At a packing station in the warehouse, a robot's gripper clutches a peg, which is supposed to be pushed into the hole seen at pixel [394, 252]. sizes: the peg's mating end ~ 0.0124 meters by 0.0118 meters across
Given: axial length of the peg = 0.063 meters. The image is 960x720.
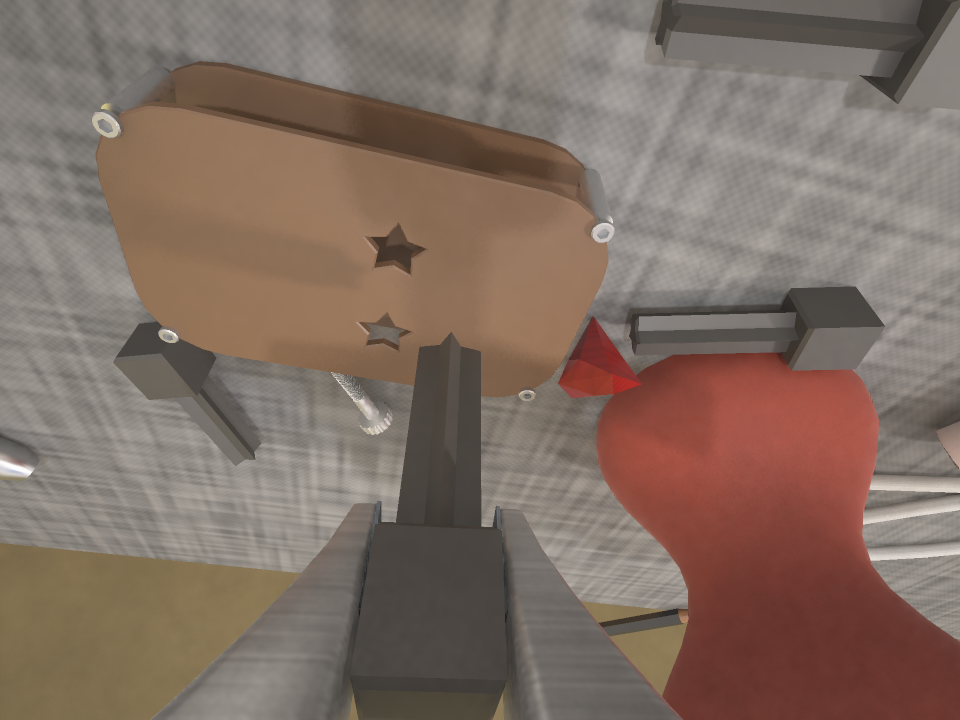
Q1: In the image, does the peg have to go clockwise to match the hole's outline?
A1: Yes.
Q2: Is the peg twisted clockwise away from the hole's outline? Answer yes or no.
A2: No
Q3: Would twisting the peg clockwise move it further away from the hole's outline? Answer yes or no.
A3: No
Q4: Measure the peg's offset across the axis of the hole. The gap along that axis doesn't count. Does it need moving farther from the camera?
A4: No.
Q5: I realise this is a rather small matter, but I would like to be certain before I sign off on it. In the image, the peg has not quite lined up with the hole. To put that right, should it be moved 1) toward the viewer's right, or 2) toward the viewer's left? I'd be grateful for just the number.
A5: 2
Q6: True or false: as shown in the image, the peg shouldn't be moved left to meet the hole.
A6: False
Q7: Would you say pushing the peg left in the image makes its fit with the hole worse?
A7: No
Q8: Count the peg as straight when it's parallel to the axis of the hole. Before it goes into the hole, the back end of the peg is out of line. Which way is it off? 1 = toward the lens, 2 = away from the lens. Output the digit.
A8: 1
